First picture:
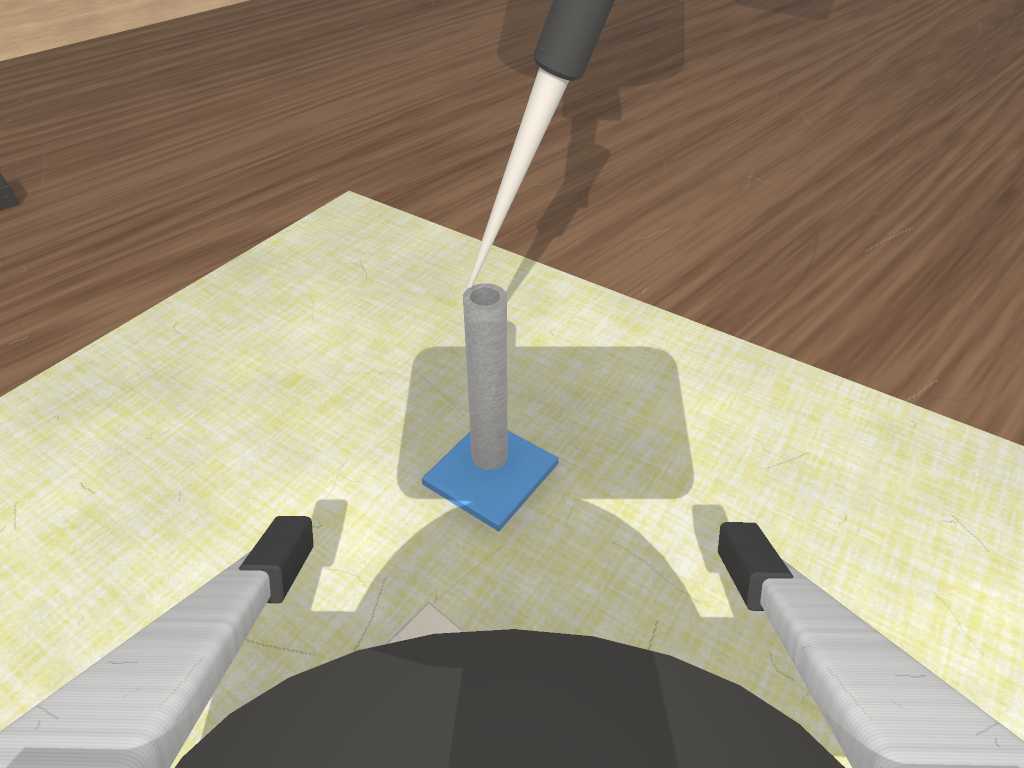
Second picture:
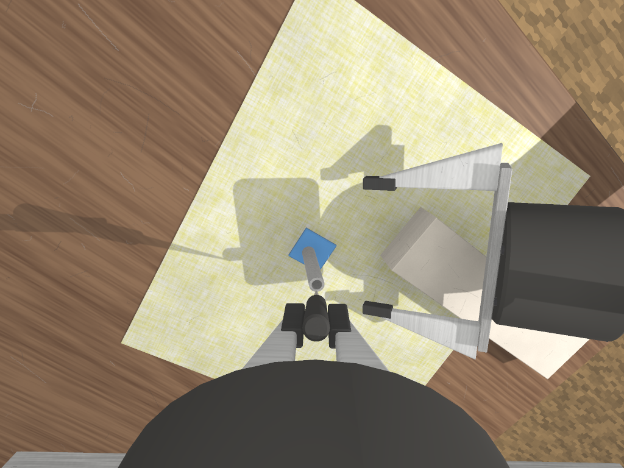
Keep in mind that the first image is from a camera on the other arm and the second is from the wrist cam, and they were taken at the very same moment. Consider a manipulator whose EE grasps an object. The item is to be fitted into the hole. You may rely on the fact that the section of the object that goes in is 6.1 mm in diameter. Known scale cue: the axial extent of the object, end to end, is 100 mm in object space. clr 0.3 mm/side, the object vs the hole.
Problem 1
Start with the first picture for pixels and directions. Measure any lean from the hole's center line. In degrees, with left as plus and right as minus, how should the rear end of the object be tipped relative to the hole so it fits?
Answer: +21°

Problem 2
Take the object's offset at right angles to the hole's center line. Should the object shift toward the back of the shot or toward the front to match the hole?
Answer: Toward the front

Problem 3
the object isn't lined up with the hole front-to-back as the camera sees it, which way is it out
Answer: back, away from the camera

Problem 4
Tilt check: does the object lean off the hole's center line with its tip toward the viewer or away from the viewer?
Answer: toward

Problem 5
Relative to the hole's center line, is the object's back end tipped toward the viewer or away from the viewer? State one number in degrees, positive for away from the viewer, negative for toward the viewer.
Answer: 4

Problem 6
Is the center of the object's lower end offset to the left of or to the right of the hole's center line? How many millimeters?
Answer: 3.4 mm left

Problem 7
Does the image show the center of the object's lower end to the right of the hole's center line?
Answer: no
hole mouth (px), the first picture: [485, 296]
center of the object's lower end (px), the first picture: [469, 285]
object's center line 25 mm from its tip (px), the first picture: [509, 186]
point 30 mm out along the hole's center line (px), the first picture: [481, 174]
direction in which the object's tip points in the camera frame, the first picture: [-0.36, 0.73, 0.58]
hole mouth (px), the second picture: [316, 284]
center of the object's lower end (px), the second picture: [316, 291]
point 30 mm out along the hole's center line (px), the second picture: [323, 309]
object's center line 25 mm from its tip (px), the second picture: [316, 297]
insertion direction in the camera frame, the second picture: [-0.10, -0.32, 0.94]
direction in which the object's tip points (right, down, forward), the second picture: [0.01, 0.03, 1.00]
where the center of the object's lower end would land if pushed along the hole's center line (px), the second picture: [316, 289]
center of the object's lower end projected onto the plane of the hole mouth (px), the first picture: [470, 294]

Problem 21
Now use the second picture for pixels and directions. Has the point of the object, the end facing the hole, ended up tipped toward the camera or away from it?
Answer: Away from it

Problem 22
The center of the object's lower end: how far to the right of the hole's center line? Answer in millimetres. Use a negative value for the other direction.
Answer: -1.2
